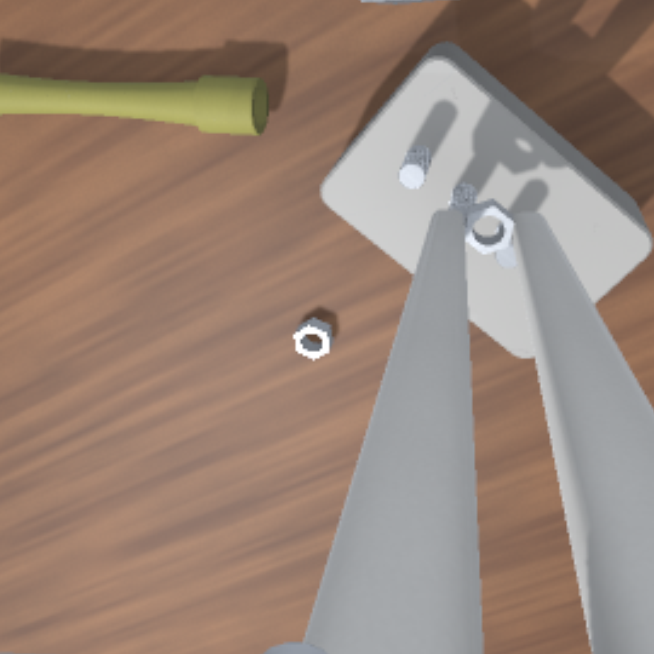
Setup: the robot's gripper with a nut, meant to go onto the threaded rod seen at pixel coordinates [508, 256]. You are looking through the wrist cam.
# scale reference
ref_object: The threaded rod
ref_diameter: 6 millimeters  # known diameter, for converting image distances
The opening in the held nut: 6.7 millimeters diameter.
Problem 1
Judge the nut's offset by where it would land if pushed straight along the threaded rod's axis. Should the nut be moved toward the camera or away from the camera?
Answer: away from the camera
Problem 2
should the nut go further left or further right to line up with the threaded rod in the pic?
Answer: further right
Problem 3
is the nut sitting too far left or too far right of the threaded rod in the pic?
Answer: too far left
